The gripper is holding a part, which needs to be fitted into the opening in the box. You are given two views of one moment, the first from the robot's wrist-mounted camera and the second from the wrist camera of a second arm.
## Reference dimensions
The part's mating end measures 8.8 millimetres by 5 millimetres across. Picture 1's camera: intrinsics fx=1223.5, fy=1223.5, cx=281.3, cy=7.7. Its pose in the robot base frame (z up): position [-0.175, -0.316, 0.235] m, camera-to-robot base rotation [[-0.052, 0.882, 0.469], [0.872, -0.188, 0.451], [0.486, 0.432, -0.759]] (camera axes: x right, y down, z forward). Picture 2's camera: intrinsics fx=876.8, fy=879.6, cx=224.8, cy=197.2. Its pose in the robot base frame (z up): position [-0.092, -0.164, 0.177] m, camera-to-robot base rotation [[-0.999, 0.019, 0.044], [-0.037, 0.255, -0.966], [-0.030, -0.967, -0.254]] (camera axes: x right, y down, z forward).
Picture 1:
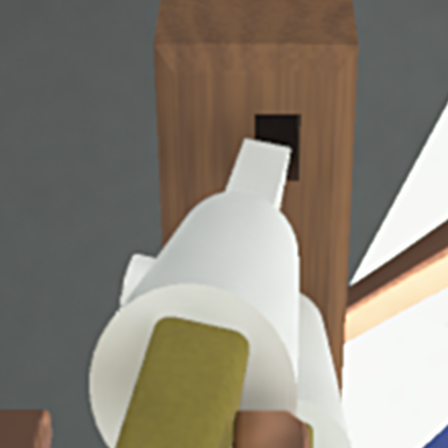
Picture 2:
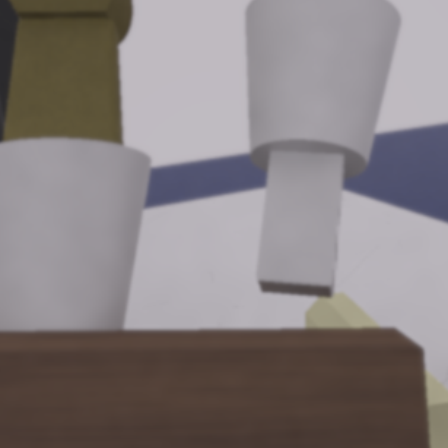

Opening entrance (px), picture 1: [277, 147]
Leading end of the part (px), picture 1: [261, 177]
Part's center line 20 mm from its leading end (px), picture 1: [229, 277]
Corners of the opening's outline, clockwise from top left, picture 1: [254, 114], [301, 114], [299, 180], [254, 180]
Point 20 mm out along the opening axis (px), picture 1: [278, 263]
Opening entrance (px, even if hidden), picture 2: [299, 333]
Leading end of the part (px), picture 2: [295, 289]
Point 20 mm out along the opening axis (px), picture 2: [294, 163]
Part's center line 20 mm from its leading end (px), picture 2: [310, 136]
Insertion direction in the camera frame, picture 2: [0.01, 0.97, -0.24]
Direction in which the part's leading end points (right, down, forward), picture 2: [-0.13, 0.92, -0.38]
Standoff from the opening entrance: 5.3 mm
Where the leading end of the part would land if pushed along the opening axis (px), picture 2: [296, 334]
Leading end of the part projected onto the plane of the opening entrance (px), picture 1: [262, 149]
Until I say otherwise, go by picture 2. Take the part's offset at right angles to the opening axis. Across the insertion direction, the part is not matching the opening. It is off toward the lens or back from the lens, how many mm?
Back from the lens, 1.7 mm.
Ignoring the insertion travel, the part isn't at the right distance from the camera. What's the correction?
Bring it closer to the camera.
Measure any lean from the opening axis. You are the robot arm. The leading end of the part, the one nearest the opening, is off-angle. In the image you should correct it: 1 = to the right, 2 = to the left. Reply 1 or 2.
1
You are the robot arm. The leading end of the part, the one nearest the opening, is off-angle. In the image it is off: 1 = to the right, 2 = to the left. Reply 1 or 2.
2
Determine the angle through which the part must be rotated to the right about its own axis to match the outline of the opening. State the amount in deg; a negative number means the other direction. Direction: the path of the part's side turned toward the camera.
+8.3
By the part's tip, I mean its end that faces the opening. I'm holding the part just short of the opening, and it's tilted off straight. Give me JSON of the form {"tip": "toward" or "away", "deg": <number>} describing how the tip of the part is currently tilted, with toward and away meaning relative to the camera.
{"tip": "toward", "deg": 9.0}
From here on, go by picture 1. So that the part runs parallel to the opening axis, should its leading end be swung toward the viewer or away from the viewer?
Toward
